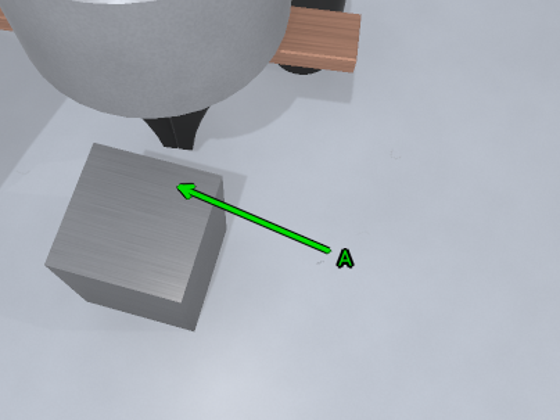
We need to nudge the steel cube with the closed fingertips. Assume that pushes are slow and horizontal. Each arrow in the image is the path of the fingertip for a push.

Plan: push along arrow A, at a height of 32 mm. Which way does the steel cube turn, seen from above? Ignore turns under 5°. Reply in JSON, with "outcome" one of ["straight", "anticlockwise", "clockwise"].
{"outcome": "anticlockwise"}
